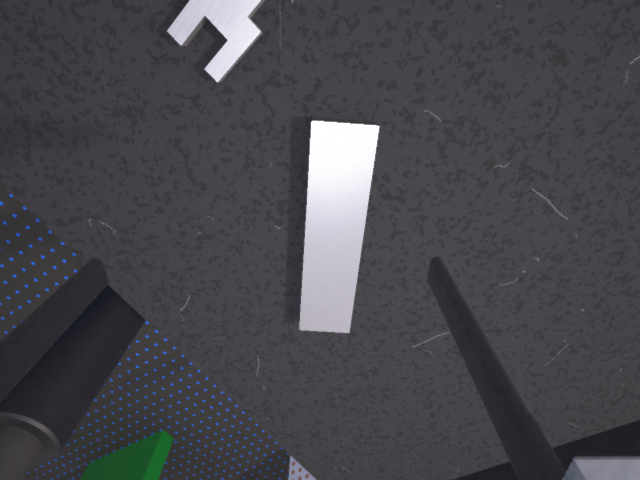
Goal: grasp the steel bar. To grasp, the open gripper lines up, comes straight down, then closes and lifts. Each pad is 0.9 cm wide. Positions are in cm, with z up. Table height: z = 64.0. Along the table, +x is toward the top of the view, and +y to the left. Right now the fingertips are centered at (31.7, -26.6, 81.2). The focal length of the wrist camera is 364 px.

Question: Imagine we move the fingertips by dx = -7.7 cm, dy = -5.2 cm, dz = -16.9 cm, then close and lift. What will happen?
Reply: A finger hits the steel bar on the way in.

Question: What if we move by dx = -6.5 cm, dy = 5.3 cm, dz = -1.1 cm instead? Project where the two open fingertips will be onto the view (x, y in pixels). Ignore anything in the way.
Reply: (32, 395) and (262, 395)

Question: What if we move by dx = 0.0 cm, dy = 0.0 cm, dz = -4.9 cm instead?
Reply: (170, 204) and (396, 203)
